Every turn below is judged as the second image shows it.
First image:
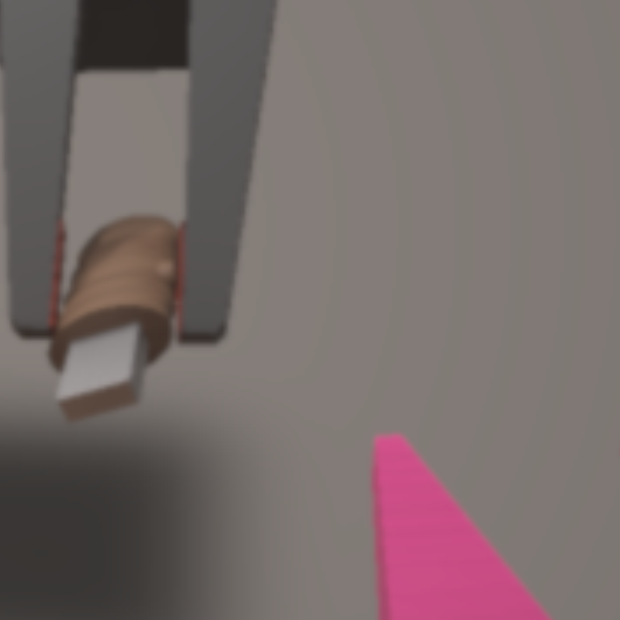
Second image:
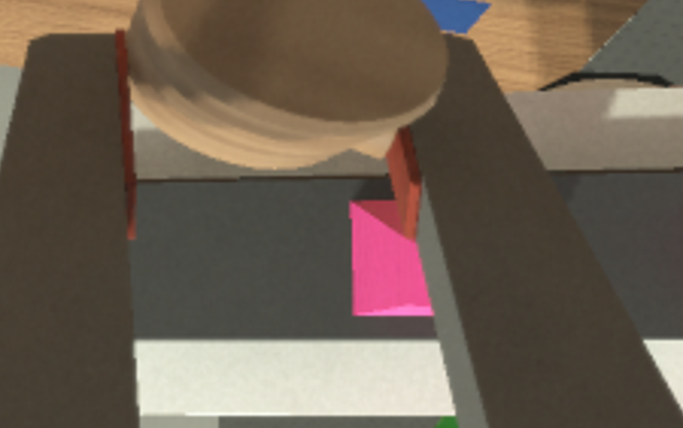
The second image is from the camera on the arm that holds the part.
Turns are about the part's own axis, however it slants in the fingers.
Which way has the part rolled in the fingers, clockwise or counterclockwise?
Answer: clockwise
